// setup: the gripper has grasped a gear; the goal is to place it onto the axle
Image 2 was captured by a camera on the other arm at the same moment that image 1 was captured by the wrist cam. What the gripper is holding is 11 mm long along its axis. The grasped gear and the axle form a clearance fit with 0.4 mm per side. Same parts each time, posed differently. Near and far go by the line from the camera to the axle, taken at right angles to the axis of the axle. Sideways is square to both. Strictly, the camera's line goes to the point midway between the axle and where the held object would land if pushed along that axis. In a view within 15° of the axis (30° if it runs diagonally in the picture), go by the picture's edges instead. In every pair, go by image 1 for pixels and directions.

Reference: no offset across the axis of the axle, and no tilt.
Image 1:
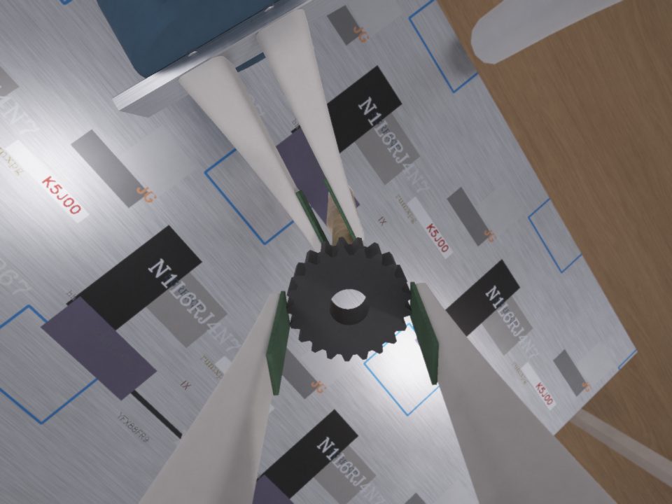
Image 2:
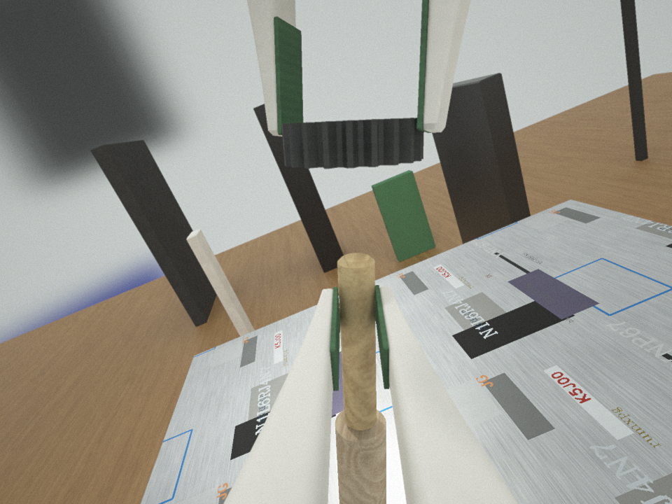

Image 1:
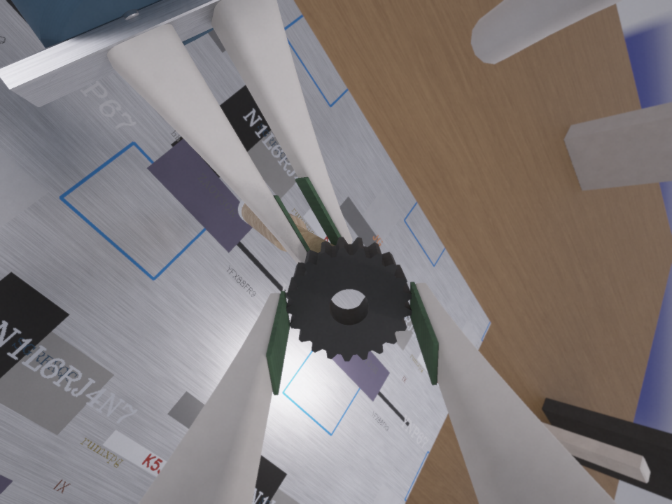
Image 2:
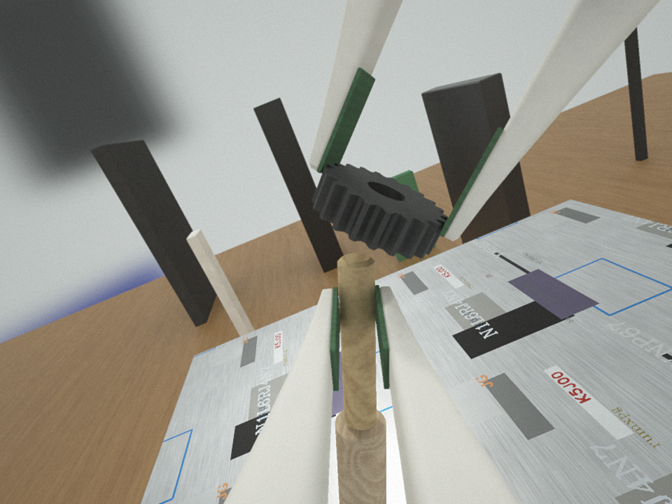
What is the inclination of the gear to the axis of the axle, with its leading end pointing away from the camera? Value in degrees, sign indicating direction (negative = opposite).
17

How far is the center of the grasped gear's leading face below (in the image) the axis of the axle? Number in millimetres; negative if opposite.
6.1
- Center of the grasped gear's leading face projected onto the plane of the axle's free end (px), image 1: [335, 283]
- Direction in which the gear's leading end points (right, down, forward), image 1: [0.00, -0.33, 0.95]

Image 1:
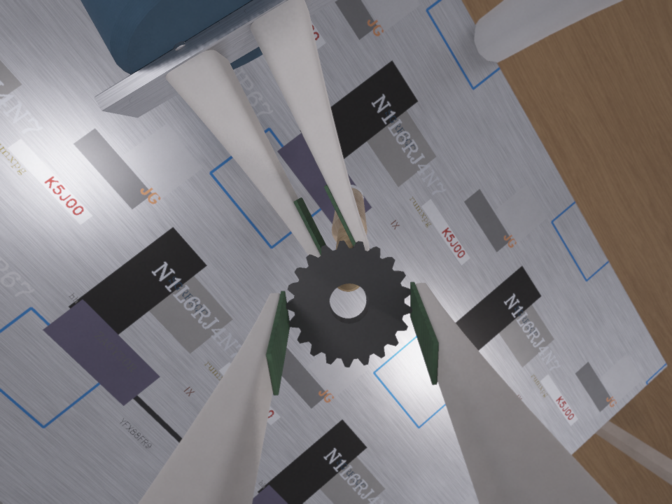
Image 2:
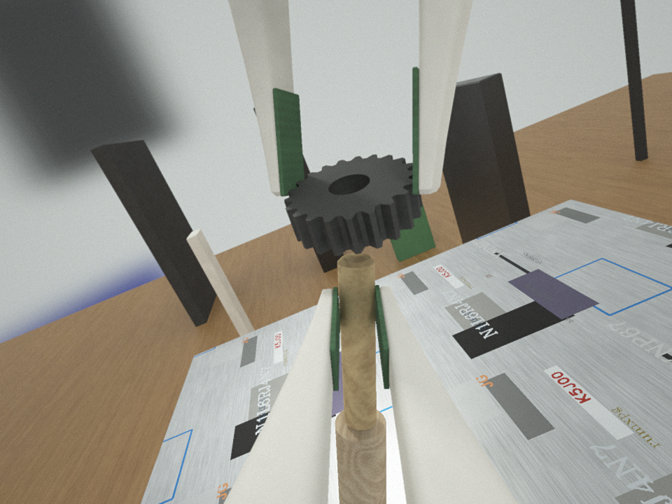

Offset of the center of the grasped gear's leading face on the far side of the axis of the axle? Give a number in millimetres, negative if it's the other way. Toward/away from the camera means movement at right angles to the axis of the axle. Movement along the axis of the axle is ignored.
2.2

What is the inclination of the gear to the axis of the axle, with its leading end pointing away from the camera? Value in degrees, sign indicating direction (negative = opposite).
21

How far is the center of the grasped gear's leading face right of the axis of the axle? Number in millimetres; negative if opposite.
0.3
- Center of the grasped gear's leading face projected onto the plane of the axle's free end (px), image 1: [348, 284]
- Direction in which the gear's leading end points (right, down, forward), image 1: [-0.01, 0.02, 1.00]

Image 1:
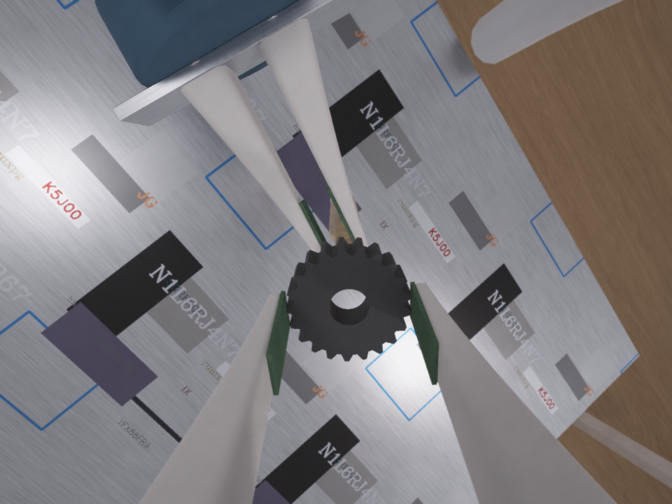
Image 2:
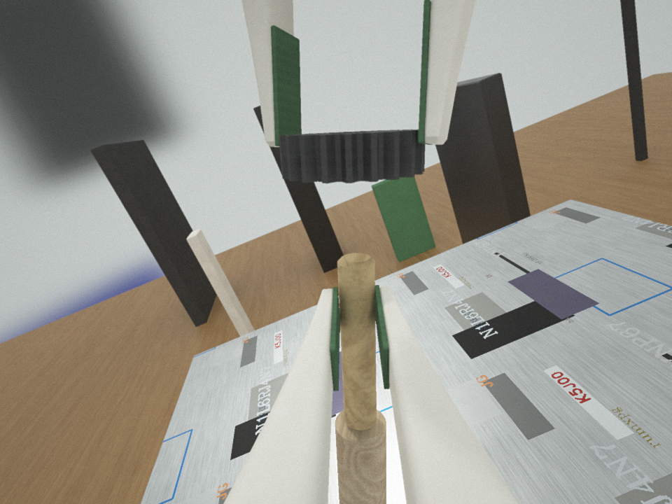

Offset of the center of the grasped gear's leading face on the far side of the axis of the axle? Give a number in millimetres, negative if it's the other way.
-3.9

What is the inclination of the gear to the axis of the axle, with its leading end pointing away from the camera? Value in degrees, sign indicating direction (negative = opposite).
0

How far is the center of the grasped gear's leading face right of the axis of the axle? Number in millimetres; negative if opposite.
-1.2
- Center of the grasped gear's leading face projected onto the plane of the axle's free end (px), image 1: [346, 264]
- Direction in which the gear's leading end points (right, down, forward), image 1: [0.00, -0.33, 0.95]

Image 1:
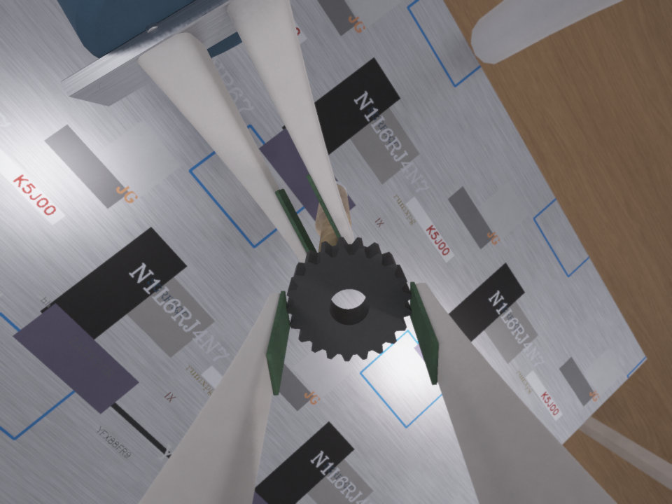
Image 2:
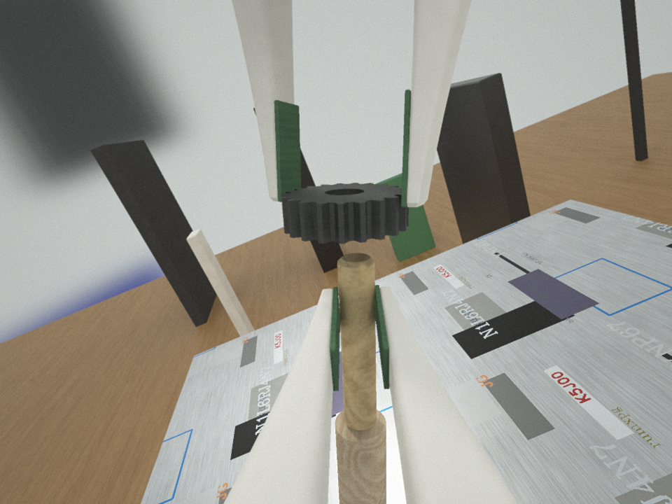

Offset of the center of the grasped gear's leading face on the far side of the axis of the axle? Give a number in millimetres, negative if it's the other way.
4.5

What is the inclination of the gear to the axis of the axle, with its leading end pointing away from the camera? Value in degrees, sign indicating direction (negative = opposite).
0

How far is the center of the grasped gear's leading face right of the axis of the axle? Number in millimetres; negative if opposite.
5.4
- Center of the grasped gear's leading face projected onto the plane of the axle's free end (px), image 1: [347, 282]
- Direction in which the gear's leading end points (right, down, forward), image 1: [0.00, -0.33, 0.95]
